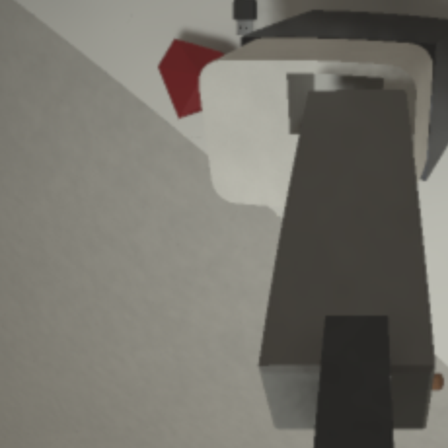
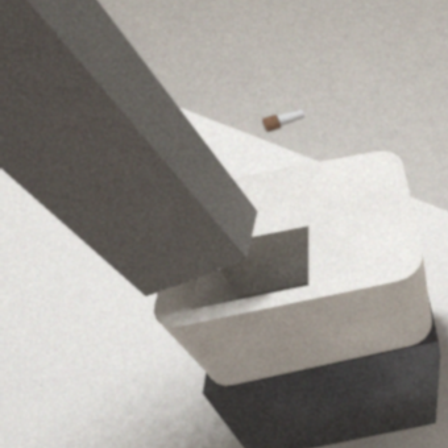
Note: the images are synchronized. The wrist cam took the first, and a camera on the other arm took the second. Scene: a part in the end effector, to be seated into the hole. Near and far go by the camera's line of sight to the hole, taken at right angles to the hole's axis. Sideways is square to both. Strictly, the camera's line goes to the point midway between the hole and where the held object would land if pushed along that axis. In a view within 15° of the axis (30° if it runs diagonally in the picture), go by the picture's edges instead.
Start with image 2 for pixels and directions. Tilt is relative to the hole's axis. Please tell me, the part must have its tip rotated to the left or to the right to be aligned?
To the left.

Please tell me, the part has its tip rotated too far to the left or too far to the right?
Too far to the right.

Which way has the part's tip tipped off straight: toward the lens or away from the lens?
Toward the lens, by 14°.

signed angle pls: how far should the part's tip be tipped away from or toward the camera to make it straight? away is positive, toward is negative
+14°

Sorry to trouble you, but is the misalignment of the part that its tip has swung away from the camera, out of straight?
No

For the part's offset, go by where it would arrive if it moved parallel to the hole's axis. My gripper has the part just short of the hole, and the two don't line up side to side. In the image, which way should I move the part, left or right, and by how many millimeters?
Right, 12.6 mm

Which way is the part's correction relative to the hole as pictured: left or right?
Right

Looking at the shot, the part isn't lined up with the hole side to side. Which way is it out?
Left
